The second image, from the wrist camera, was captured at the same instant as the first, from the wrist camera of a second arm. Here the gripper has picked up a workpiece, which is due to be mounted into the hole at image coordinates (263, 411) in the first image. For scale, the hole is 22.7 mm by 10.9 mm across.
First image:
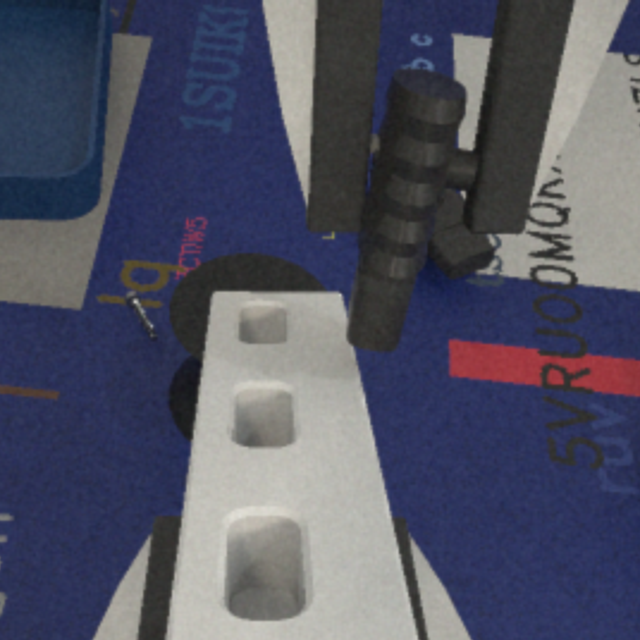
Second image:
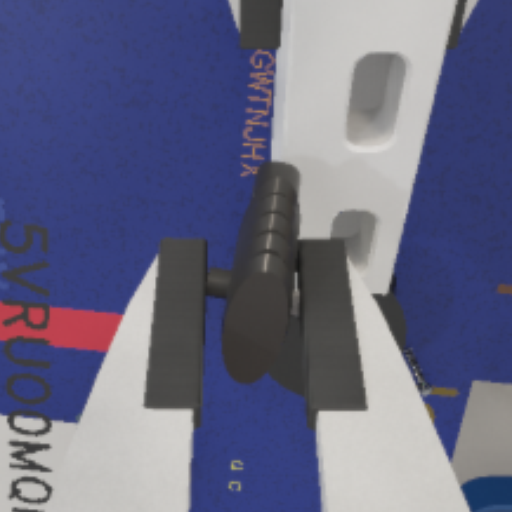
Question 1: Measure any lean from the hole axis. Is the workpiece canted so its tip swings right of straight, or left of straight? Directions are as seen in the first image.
Left

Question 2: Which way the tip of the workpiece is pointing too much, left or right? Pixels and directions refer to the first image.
It points too much to the left.

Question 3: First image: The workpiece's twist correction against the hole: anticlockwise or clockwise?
The twist correction is anticlockwise.

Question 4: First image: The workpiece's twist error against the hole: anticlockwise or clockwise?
The twist error is clockwise.

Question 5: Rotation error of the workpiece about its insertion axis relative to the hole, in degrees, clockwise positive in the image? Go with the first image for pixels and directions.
+7

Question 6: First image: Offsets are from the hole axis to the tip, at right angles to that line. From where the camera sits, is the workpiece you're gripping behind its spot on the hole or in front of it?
Behind

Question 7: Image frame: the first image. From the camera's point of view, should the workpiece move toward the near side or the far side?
Toward the near side.

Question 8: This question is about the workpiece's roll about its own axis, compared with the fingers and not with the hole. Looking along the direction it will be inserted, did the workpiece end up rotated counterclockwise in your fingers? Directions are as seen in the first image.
No

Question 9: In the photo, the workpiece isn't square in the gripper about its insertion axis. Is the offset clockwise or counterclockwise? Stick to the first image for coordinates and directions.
Clockwise

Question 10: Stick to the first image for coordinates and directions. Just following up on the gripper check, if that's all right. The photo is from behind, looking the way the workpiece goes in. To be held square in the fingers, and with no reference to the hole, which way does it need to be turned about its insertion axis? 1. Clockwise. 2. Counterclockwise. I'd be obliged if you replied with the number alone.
2

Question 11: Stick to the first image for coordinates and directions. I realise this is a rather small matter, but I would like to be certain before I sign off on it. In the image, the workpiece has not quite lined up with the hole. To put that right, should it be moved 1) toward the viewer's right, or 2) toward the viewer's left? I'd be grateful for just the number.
2

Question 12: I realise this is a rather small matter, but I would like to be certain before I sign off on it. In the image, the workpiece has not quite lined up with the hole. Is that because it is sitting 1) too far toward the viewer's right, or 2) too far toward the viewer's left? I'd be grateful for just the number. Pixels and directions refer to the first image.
1

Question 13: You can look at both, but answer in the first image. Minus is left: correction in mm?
-19.3 mm
